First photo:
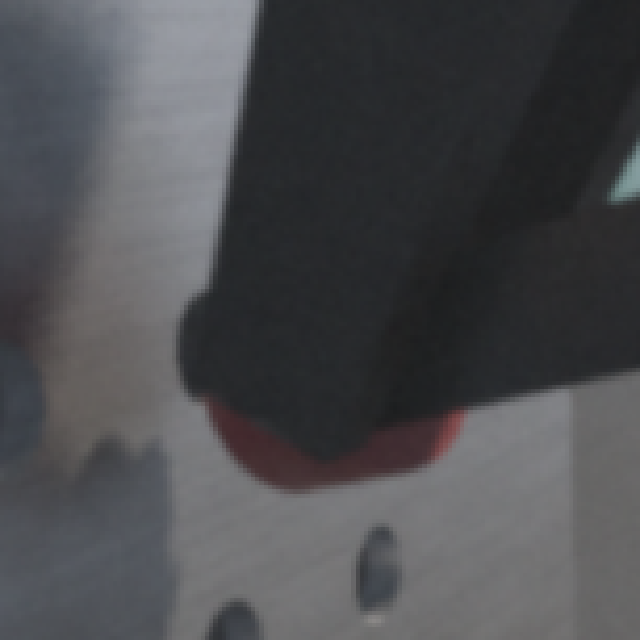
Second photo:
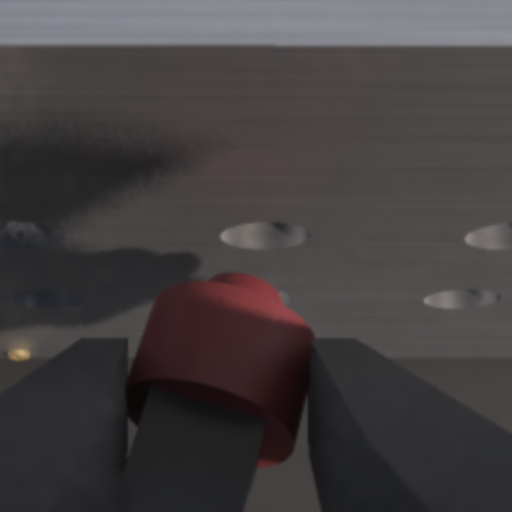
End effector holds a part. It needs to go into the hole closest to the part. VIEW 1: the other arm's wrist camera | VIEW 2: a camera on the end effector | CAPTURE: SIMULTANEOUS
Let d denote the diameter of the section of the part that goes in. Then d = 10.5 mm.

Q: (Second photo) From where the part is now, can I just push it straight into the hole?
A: No. Tilt the part's rear end 15 degrees to the right and 16 degrees away from the viewer, pivoting on its tip. Move the part 2.9 mm to the right and 3.3 mm toward the viewer. Then push it straight in.
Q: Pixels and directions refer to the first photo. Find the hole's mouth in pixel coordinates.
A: (209,348)
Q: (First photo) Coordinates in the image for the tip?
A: (254,389)
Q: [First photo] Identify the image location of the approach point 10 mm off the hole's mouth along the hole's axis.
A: (294,350)
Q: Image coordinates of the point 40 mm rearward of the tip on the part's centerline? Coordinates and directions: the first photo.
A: (565,303)
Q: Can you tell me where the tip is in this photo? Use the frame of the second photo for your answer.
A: (244,293)
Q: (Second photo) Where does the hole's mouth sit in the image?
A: (265,236)
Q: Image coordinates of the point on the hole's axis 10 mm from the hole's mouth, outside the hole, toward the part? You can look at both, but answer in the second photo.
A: (267,311)
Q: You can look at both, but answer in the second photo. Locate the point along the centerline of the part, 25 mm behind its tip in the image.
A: (192,472)
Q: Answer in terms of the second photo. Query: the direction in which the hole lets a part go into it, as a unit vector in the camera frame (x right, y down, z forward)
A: [0.00, -0.90, 0.44]
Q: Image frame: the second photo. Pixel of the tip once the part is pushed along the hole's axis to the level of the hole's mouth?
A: (243,243)
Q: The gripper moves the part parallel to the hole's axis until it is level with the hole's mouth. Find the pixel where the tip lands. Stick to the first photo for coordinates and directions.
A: (196,387)
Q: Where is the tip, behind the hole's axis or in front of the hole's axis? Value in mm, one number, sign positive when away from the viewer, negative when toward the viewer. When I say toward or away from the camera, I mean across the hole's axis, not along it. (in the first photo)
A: -2.0
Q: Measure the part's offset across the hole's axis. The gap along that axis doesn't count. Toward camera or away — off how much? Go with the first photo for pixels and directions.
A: 2.0 mm toward the camera.
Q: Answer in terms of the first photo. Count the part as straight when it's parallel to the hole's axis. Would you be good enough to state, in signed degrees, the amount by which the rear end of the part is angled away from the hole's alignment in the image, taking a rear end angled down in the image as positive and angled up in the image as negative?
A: -11°
